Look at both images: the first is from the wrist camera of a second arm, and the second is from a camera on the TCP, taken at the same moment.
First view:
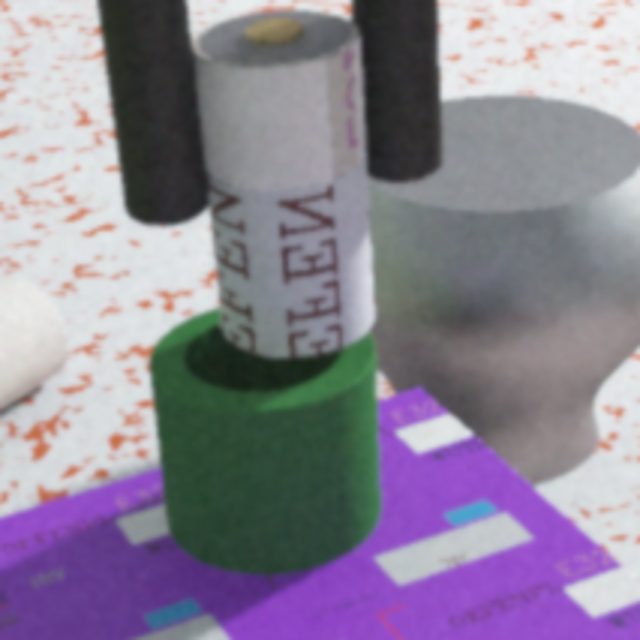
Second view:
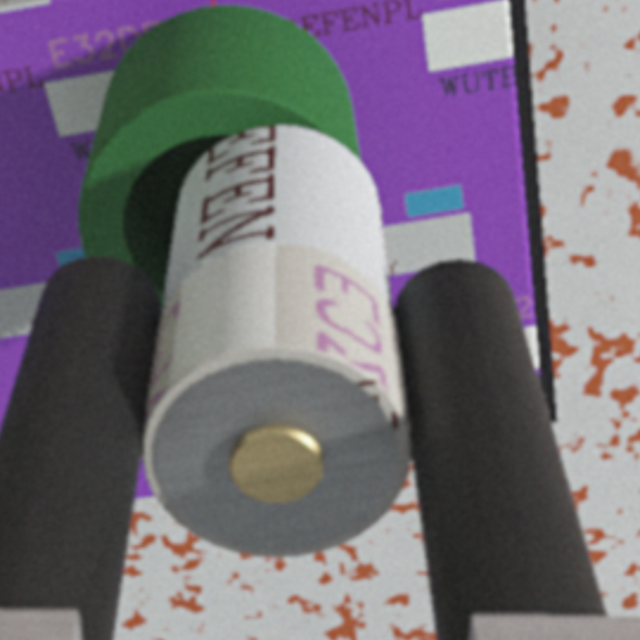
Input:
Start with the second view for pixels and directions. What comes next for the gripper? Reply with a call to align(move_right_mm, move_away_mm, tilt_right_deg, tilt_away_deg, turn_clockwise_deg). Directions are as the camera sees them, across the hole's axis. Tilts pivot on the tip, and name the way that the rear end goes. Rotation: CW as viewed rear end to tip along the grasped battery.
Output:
align(-7.2, 3.1, 1, 0, 0)
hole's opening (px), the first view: (262, 352)
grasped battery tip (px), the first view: (297, 321)
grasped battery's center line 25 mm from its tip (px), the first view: (287, 185)
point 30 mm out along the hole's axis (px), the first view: (249, 187)
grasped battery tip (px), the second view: (278, 218)
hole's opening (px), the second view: (223, 227)
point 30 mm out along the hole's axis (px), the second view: (216, 353)
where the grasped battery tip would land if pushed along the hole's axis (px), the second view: (278, 207)
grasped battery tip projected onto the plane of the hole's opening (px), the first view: (298, 336)
